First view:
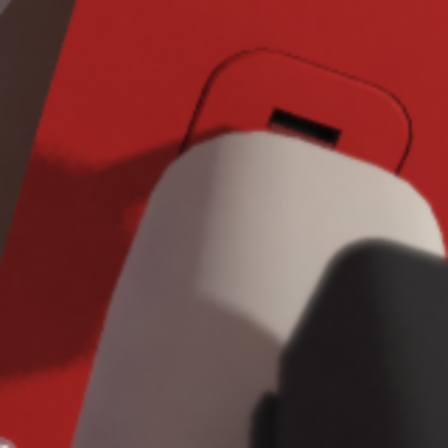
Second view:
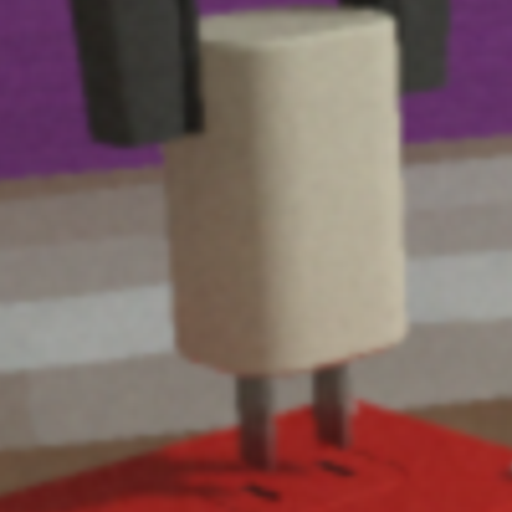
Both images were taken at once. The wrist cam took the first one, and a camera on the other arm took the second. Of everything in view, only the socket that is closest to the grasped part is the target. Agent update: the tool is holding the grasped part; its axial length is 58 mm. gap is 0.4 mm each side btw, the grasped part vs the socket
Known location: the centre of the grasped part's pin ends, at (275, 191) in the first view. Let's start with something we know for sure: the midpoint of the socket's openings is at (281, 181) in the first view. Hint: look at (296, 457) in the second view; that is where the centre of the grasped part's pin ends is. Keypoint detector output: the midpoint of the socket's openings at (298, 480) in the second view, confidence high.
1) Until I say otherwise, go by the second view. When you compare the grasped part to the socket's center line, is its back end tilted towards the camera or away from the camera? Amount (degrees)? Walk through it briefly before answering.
If it were straight, the grasped part would be seen about 71° from end-on
It's seen about 71° from end-on
Its back end leans 71 - 71 = 0°
So: 0°
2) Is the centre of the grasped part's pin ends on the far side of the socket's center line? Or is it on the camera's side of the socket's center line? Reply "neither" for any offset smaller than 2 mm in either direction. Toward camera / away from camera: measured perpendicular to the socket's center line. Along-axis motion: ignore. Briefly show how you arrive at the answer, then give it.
The second view: tip at (296, 457), socket at (298, 480)
The first view: tip at (275, 191), socket at (281, 181)
Let g be the gap along the axis, d the offset away from the second view's camera, and s the offset to the right in the second view
s ≈ -0.2 mm
In the second view it looks 3.0 mm out along the axis: 0.94 g + 0.33 d = 3.0
In the first view it looks 1.1 mm out along the axis: 0.51 g - 0.72 d - 0.48 s = 1.1
Solving: g = 2.9 mm, d = 0.7 mm
So: neither
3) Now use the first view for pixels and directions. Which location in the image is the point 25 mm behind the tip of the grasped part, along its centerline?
(266, 360)
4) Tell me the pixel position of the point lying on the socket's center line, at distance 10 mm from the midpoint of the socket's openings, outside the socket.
(278, 236)
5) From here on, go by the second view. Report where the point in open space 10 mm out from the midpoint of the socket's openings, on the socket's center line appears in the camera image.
(295, 408)
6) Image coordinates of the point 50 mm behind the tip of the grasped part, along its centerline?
(278, 88)
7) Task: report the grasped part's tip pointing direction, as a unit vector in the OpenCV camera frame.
[0.05, 0.97, 0.23]
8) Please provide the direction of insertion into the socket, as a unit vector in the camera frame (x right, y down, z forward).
[0.05, 0.97, 0.23]
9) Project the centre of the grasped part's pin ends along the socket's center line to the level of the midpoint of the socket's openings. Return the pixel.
(297, 478)
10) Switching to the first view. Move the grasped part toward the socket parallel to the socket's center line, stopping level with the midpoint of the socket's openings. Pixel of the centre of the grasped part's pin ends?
(276, 176)
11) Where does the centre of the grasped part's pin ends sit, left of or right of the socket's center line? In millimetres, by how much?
left, 0.5 mm
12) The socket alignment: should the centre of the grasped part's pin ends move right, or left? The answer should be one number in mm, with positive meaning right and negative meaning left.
0.5
